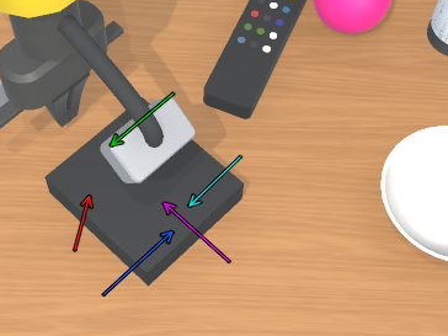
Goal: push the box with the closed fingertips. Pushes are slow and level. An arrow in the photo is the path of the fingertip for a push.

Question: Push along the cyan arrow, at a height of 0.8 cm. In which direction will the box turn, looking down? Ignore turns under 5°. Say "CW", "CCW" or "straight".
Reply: CW
